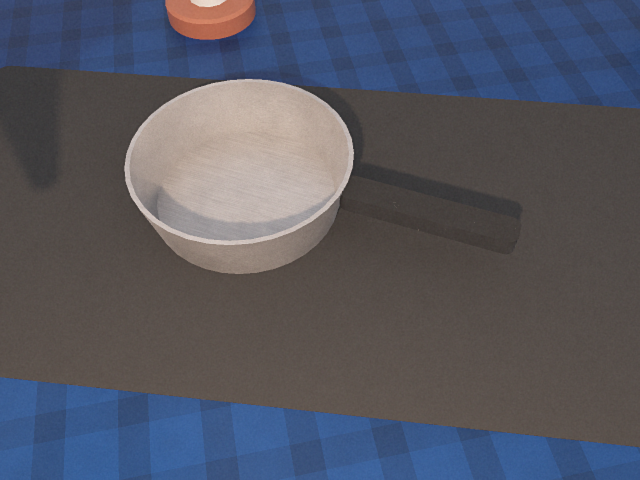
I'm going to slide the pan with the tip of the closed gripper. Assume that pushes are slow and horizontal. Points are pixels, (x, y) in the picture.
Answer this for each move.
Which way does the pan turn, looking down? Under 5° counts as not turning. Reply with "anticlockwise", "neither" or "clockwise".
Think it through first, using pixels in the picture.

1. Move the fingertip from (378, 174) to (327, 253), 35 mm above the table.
Center of mass: (253, 185)
Looking along the push, its line passes 87 mm left of the center of mass.
Pushing on the left turns it clockwise.
Answer: clockwise
